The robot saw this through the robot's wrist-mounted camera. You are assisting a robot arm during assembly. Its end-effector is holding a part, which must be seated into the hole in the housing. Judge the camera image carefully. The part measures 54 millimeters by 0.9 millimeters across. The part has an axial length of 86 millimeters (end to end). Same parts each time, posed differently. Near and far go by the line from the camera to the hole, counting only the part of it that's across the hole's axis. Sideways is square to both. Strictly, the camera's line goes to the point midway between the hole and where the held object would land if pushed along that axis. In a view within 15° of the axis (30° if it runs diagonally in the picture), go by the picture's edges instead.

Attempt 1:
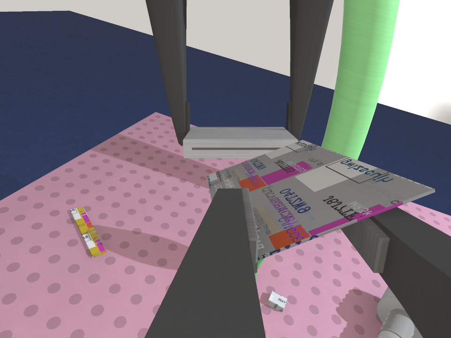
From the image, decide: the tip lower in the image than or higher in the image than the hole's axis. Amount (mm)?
2.5 mm lower
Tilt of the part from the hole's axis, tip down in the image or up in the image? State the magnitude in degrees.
4° down
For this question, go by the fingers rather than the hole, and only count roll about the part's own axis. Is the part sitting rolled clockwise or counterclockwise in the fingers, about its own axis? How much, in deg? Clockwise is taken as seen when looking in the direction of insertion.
20° counterclockwise
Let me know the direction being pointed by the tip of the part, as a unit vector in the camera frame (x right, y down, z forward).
[-0.11, -0.23, 0.97]

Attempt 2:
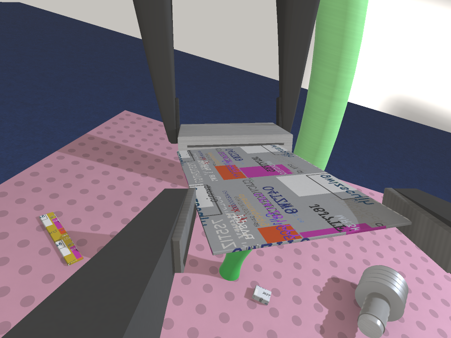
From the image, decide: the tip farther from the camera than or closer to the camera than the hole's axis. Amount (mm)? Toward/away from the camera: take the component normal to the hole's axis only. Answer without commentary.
3.5 mm closer
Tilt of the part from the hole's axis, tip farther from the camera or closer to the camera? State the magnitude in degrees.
4° closer
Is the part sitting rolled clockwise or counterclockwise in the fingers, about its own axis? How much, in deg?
0°
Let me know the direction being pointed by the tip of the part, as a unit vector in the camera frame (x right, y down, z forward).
[-0.25, -0.31, 0.92]

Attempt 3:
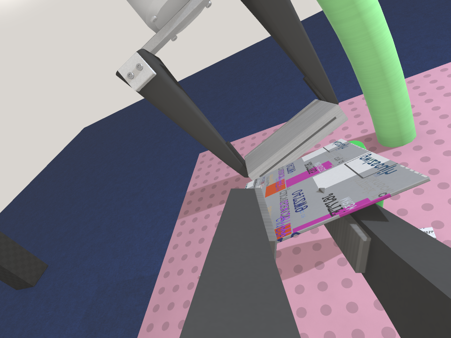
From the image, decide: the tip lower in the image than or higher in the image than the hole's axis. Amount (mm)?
4.0 mm lower
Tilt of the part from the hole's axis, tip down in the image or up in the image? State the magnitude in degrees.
6° down
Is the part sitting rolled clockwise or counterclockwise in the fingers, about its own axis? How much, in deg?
28° counterclockwise
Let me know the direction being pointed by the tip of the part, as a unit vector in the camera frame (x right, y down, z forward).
[0.17, -0.19, 0.97]

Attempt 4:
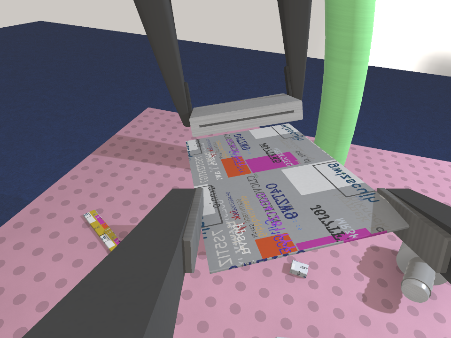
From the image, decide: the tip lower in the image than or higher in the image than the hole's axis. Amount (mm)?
3.6 mm lower
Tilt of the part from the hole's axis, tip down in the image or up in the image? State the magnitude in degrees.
6° up
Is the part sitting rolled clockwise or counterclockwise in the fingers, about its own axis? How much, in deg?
6° counterclockwise
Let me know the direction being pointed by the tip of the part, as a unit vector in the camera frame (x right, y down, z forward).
[-0.19, -0.43, 0.88]
